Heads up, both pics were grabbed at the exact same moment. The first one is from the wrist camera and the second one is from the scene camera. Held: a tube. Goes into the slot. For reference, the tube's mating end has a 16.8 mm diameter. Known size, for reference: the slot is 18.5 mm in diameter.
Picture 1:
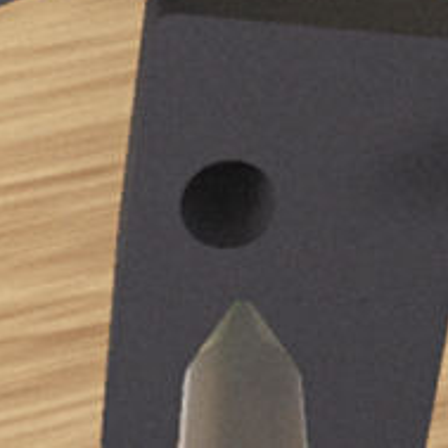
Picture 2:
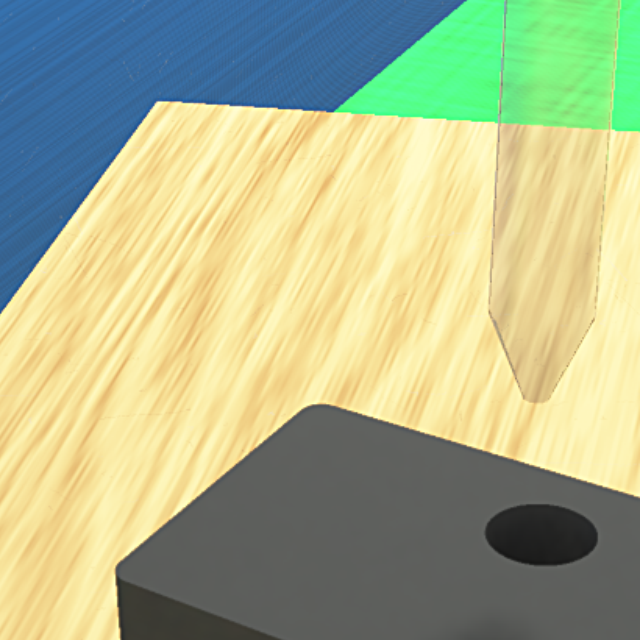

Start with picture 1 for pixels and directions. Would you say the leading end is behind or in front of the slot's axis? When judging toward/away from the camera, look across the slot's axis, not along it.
Behind
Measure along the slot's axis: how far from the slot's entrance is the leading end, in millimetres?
26.3 mm
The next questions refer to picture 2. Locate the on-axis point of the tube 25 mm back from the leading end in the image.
(545, 254)
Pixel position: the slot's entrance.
(541, 534)
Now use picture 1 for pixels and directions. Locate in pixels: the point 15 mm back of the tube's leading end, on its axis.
(242, 388)
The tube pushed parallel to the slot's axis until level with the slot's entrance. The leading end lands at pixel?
(230, 212)
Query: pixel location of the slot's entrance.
(228, 204)
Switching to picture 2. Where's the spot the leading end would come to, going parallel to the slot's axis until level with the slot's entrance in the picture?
(531, 533)
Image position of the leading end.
(536, 397)
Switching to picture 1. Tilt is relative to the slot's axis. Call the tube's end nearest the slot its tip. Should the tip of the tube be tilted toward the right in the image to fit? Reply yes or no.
no
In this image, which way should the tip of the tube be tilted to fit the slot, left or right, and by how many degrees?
Left, 5.0 degrees
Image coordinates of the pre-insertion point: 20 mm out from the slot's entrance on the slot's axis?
(237, 276)
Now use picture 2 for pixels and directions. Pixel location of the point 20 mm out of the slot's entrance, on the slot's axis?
(545, 432)
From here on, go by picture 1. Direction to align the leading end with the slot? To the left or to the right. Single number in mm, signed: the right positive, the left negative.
-0.2
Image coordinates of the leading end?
(242, 312)
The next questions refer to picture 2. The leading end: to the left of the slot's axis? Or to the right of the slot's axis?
Left
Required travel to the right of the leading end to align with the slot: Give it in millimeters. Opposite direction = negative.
1.6
